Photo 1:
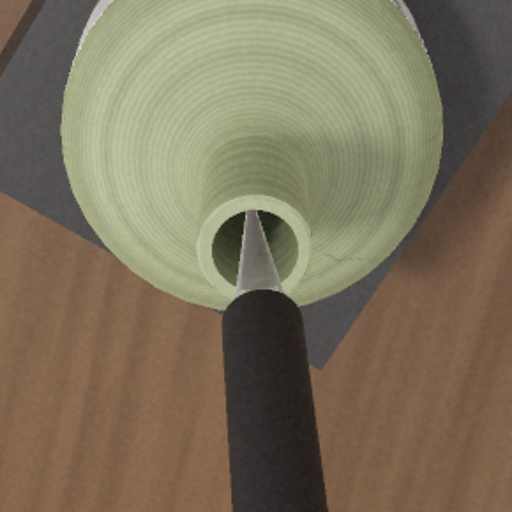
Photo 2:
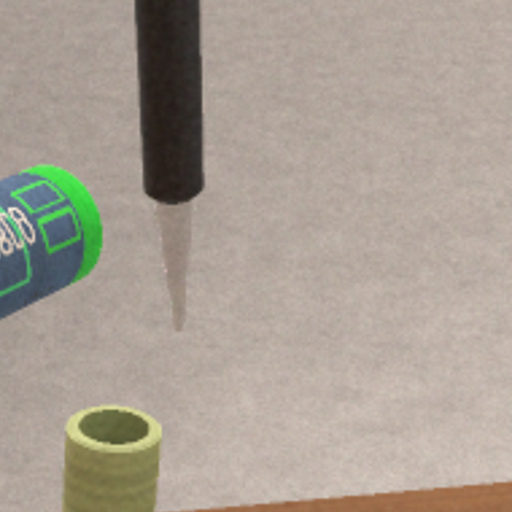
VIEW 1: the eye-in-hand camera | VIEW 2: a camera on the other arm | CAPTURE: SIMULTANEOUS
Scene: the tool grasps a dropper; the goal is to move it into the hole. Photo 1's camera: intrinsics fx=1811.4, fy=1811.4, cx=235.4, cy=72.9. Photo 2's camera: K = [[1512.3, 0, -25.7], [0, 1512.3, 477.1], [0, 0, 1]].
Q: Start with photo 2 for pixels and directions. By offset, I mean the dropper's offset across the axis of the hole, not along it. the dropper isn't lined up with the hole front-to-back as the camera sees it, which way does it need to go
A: forward, toward the camera
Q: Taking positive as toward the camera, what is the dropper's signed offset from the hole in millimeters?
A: -6 mm
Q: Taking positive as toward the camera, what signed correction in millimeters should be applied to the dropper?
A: +6 mm
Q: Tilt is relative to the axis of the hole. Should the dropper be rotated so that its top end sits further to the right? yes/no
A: yes
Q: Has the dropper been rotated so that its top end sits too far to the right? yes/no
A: no
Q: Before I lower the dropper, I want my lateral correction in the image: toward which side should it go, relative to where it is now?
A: The left.
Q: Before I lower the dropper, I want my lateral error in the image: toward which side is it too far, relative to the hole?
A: The right.
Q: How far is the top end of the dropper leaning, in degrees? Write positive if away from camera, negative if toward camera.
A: -7°
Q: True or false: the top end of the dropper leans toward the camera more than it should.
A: True
